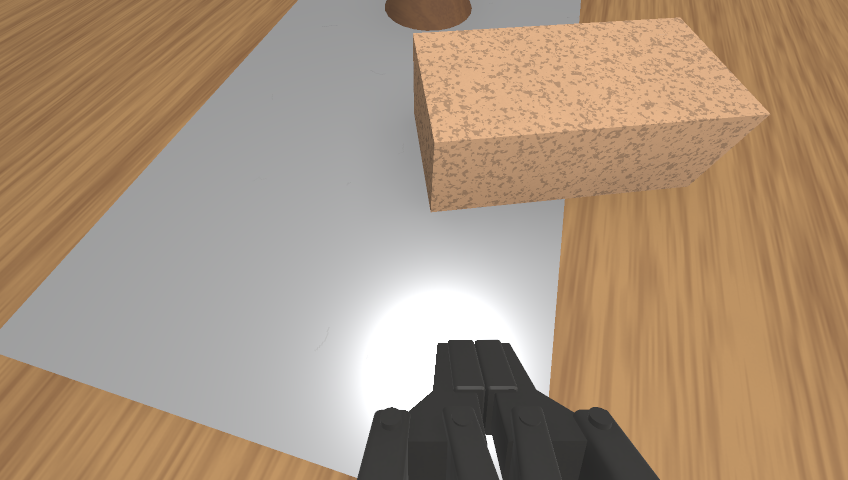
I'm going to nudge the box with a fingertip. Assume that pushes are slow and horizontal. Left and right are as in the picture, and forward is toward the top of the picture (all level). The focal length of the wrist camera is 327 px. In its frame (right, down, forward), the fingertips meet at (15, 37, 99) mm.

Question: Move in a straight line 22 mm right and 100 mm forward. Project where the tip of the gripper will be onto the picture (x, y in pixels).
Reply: (504, 127)

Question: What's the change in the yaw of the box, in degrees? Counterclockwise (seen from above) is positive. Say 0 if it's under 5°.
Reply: -17

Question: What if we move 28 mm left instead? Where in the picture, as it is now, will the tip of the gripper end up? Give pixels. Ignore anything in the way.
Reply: (380, 359)

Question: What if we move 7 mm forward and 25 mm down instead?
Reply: (462, 352)
